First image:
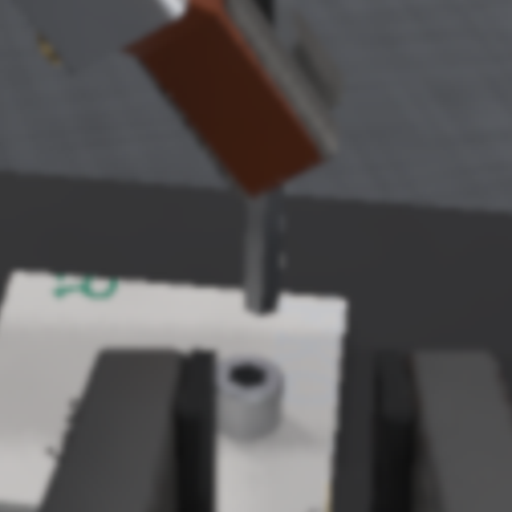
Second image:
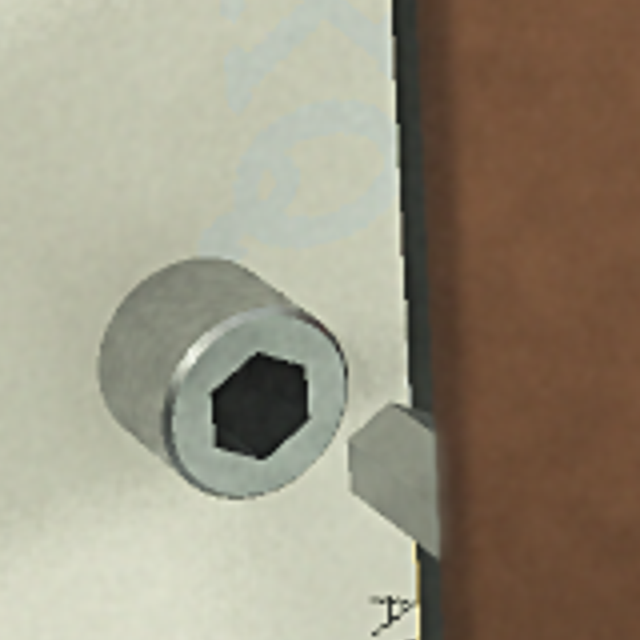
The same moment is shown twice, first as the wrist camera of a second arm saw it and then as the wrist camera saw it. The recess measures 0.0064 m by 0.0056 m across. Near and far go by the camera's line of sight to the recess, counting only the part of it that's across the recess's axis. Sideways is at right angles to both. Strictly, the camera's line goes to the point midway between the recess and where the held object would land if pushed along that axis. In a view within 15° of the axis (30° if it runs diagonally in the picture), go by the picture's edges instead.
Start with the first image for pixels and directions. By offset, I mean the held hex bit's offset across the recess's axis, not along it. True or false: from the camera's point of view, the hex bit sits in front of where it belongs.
False
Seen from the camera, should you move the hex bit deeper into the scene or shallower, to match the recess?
Shallower
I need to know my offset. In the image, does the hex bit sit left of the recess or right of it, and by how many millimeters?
Right of it, 1.5 mm
